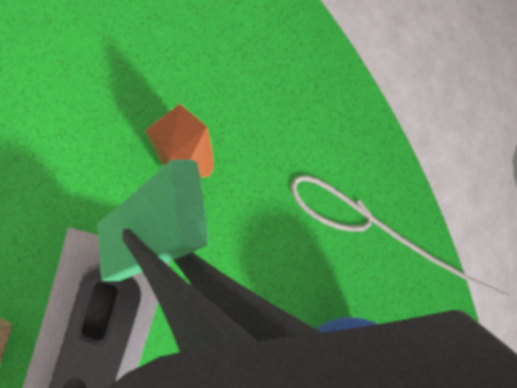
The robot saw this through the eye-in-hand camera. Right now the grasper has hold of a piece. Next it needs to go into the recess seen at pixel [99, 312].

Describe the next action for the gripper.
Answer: Swing the piece's back end 15 degrees to the left and 12 degrees toward the bottom of the picture, pivoting on its tip. Twist it 17 degrees clockwise, as seen from its back end. Move the piece 0.34 cm to the left and 3.24 cm toward the bottom of the picture. Then slide it straight in.
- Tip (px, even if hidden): [109, 251]
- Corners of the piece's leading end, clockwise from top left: [97, 223], [116, 222], [121, 279], [102, 280]
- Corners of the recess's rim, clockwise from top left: [95, 280], [119, 287], [103, 343], [79, 336]
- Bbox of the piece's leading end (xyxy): [97, 222, 121, 280]
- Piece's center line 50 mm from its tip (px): [149, 227]
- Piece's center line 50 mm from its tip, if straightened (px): [115, 256]
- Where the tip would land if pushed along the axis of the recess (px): [107, 249]
